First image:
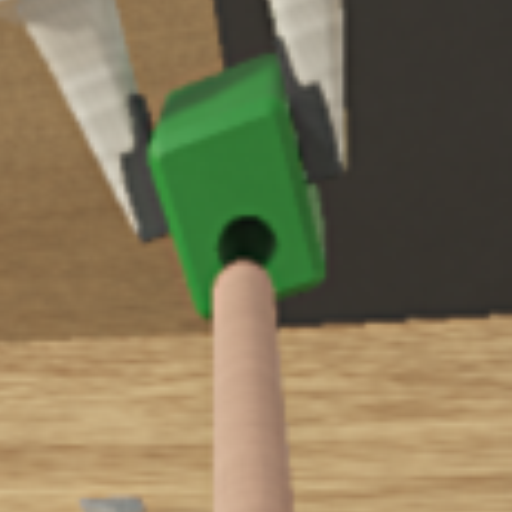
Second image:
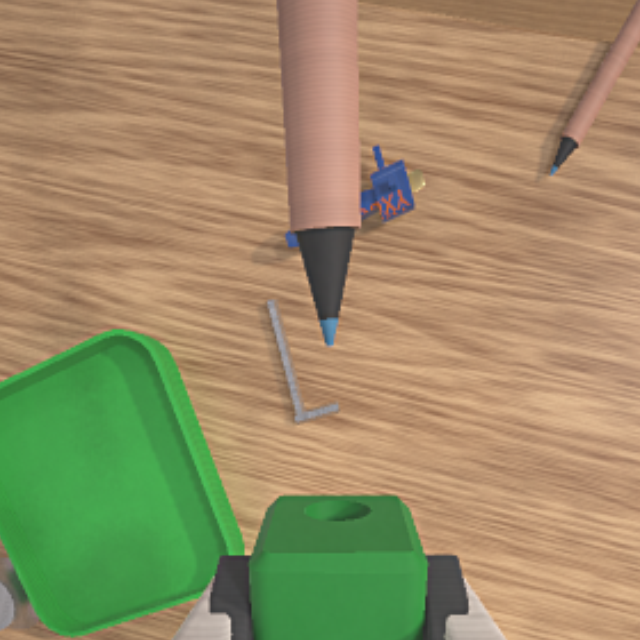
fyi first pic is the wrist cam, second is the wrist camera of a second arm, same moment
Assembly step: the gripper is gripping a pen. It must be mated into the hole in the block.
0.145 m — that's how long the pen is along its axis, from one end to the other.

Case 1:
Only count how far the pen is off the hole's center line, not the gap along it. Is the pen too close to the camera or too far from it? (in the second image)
Too close

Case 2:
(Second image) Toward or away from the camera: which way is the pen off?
Toward the camera

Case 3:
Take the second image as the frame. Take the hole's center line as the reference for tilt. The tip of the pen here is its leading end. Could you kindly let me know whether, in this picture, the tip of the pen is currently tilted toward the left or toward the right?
The tip is tilted toward the right.

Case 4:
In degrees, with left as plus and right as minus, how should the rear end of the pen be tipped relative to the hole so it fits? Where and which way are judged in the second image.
-2°

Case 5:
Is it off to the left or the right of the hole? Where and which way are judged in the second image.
left

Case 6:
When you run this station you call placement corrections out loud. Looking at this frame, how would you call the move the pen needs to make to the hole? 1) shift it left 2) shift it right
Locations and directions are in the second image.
2

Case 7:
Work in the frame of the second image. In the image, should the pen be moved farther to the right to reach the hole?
Yes
